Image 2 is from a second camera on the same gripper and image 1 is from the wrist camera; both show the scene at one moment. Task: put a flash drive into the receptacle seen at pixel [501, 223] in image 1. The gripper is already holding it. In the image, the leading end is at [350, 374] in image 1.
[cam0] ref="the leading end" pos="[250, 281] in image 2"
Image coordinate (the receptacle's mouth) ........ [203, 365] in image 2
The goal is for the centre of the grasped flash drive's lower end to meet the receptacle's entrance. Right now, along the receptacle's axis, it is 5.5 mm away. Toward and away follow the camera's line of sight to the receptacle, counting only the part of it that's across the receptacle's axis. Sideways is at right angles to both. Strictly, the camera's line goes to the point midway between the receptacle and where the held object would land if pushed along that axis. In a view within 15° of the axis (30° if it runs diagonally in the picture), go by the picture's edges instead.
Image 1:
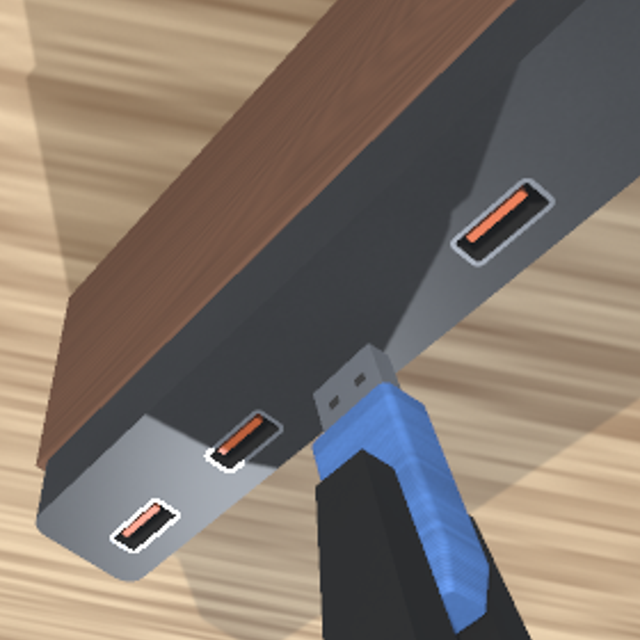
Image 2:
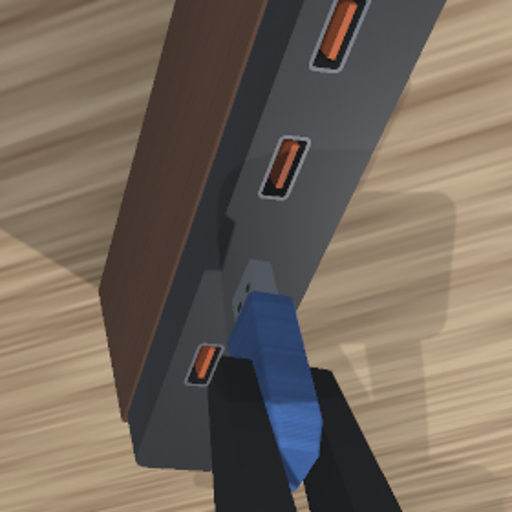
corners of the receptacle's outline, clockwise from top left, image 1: [453, 243], [526, 181], [551, 202], [478, 263]
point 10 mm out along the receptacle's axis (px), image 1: [515, 260]
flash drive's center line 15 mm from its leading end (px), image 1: [371, 438]
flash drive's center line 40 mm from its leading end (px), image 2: [279, 427]
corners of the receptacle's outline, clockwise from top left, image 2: [201, 345], [222, 346], [206, 384], [186, 383]
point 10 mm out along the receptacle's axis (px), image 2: [212, 394]
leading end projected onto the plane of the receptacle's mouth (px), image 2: [244, 266]
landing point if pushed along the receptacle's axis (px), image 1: [347, 353]
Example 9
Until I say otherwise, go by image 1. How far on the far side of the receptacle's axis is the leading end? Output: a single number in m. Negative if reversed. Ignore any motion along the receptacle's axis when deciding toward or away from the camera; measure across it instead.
+0.0157
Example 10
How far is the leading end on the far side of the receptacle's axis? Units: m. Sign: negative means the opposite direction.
+0.0157
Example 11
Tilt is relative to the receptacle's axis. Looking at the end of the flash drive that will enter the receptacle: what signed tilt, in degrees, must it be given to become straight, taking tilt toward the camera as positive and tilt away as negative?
-3°
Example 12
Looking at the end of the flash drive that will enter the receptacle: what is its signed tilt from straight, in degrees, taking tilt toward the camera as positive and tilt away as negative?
3°
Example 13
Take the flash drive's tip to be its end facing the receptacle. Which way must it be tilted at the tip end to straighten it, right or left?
right
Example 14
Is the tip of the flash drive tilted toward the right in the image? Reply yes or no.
no
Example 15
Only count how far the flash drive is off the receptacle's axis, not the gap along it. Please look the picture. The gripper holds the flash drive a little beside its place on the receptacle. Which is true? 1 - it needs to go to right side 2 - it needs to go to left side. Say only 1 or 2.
1
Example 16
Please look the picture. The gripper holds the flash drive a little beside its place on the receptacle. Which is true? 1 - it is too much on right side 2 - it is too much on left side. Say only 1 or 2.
2
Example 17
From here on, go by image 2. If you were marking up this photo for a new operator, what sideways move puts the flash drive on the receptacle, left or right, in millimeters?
Left, 15.8 mm
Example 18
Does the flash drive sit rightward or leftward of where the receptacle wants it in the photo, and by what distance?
Rightward, 15.8 mm
